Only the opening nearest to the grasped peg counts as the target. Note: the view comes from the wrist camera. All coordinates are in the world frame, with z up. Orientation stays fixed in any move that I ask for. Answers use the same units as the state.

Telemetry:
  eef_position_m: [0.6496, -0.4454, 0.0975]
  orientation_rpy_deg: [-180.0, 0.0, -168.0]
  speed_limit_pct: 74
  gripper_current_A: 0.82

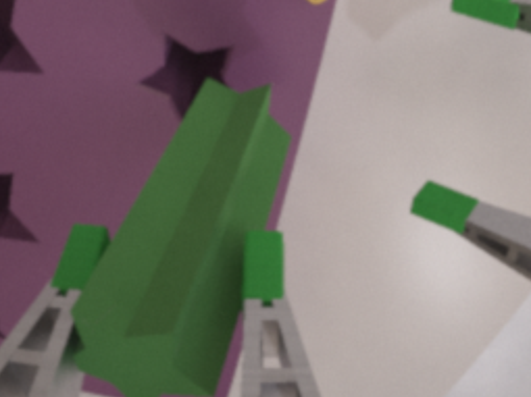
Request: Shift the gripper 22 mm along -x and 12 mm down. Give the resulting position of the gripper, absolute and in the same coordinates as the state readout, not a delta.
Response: [0.6276, -0.4454, 0.0855]
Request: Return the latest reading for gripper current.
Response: 0.82 A
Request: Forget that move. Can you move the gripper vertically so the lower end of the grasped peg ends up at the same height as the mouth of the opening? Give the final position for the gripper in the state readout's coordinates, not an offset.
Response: [0.6496, -0.4454, 0.0852]
